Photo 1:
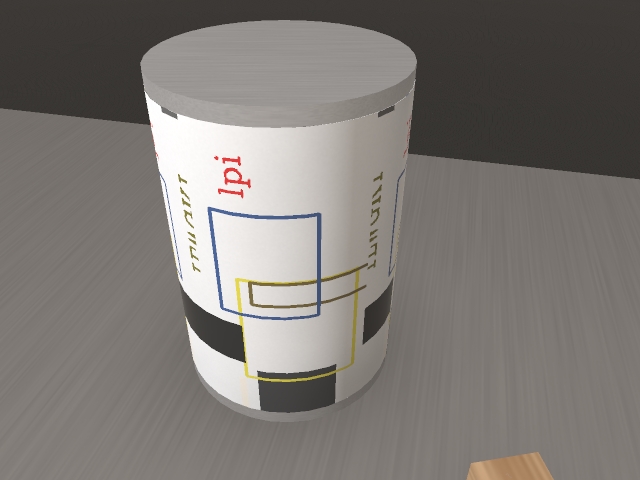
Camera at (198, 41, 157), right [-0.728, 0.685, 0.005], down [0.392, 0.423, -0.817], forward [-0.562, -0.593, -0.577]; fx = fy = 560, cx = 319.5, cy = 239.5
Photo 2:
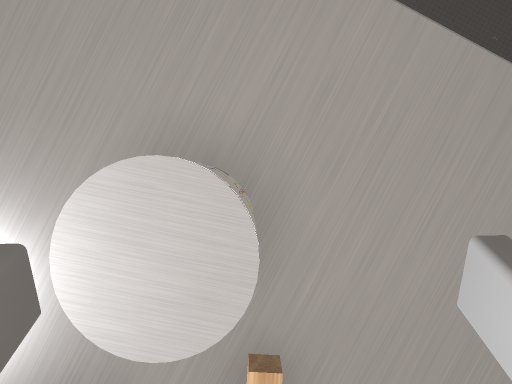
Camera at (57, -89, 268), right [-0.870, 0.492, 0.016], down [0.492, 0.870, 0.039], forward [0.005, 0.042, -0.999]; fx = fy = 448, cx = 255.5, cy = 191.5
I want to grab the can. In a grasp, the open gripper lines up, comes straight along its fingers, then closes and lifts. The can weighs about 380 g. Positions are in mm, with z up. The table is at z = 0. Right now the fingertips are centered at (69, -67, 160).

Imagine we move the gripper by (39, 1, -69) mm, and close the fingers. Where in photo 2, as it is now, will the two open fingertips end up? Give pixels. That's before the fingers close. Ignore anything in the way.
(32, 291) and (295, 286)

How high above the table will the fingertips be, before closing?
91 mm

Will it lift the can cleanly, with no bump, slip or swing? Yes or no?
Yes

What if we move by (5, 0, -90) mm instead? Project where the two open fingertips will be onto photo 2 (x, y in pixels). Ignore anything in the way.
(121, 238) and (355, 234)
